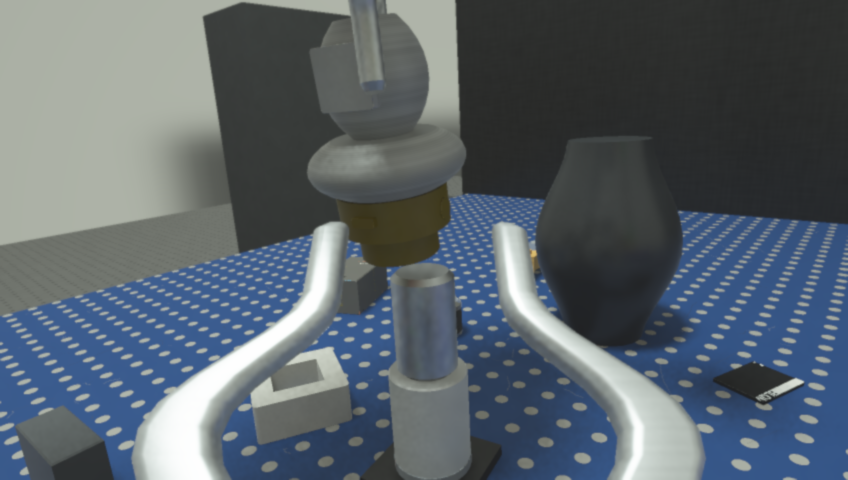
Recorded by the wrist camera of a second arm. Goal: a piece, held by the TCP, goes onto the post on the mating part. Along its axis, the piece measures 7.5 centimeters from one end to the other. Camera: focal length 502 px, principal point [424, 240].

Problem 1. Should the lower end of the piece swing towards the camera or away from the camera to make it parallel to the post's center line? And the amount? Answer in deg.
Towards, 6 degrees
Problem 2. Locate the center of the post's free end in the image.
[421, 271]
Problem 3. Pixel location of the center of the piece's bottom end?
[401, 251]
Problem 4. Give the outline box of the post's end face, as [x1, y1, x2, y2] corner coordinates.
[395, 263, 448, 279]
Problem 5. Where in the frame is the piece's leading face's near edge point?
[402, 266]
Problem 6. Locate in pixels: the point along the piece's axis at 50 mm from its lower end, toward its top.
[378, 104]
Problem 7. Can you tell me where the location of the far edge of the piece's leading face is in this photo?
[400, 237]
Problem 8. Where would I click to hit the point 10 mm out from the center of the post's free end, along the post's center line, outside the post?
[420, 243]
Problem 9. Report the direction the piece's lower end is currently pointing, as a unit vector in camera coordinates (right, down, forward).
[0.13, 0.93, 0.36]
